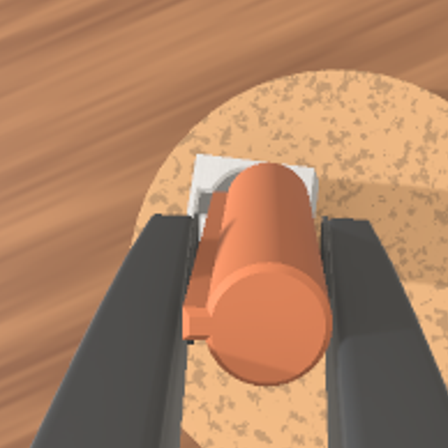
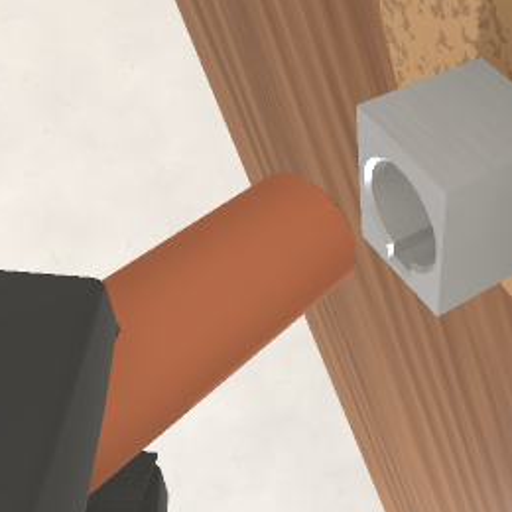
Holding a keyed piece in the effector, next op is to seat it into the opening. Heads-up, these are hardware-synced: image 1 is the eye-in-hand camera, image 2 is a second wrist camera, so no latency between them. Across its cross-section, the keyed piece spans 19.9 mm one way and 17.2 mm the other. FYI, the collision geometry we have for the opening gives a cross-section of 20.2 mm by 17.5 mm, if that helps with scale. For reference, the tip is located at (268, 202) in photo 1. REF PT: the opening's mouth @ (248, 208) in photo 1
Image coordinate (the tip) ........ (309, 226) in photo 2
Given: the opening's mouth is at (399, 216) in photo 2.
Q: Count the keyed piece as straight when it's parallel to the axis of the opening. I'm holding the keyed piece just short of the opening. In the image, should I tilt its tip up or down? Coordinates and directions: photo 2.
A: Down
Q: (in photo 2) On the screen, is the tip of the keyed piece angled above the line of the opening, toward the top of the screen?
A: Yes
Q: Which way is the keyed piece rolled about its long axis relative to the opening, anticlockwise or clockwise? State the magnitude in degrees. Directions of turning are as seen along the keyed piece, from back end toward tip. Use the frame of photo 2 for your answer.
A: 5 degrees anticlockwise
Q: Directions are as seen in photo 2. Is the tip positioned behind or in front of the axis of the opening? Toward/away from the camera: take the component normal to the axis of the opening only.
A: in front
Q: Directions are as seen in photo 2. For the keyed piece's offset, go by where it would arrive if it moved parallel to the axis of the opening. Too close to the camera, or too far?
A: Too close.
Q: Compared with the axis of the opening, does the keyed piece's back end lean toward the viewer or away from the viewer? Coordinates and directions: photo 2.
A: toward
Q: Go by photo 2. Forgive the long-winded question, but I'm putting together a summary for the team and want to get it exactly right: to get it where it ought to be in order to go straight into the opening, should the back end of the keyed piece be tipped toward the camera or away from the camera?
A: Away
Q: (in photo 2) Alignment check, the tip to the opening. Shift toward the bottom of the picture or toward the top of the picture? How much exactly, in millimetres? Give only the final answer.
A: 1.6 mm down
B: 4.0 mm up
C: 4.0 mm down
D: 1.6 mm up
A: C
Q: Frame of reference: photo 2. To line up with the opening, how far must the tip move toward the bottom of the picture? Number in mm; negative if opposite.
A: 4.0
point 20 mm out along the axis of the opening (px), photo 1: (236, 196)
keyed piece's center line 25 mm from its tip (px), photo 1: (268, 235)
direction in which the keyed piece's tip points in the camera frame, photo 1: [-0.03, -0.10, 0.99]
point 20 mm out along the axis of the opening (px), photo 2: (281, 272)
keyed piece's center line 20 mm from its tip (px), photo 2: (202, 305)
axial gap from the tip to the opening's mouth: 14.9 mm
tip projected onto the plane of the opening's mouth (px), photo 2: (398, 186)
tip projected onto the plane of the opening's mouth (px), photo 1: (274, 210)
